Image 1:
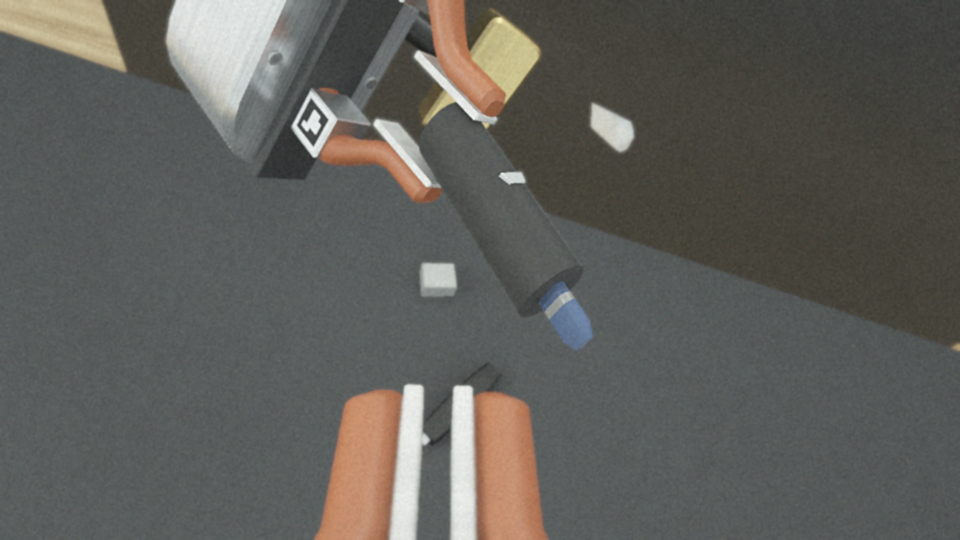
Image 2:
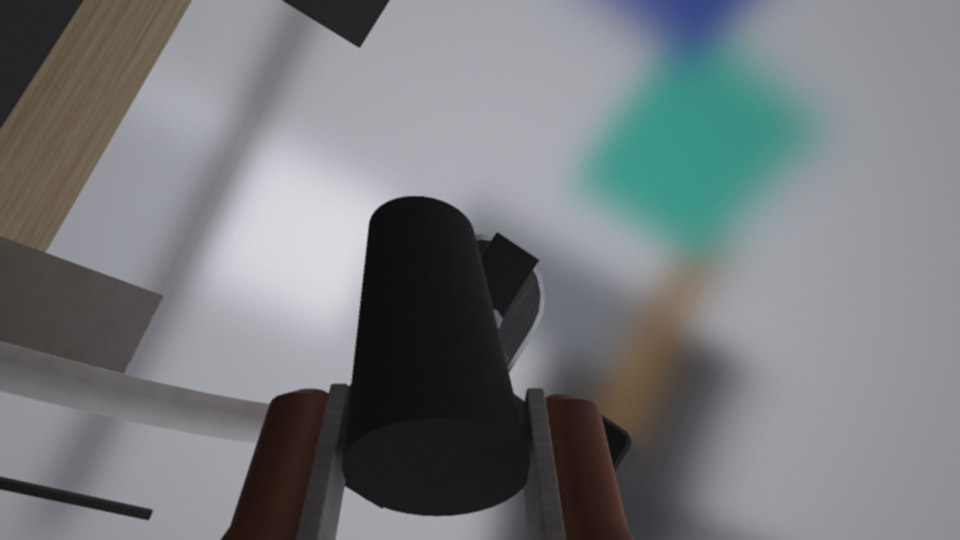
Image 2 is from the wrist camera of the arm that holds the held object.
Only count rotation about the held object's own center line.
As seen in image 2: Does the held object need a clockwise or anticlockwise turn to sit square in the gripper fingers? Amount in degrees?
anticlockwise, 14 degrees
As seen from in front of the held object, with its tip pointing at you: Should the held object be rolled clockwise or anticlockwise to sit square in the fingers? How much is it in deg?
clockwise, 14 degrees
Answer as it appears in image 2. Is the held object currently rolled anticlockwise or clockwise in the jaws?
clockwise
